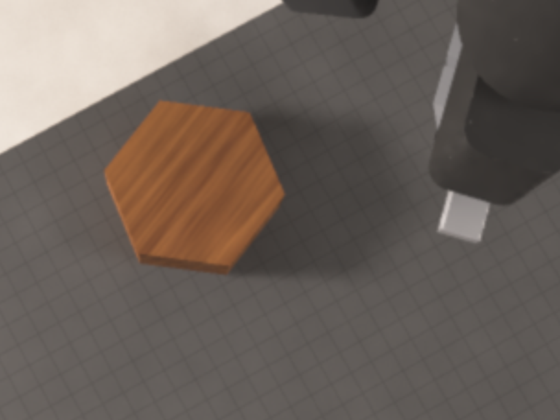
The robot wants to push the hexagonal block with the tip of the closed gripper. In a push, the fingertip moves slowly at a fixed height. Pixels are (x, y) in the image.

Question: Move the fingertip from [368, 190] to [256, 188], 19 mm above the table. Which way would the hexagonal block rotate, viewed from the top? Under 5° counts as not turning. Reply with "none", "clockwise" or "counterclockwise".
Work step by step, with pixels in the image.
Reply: In the image, it goes mostly left.
The center of mass is at [193, 189].
The push's line passes through the center of mass.
Pushing left, through the center of mass, slides it with almost no turn.
Answer: none
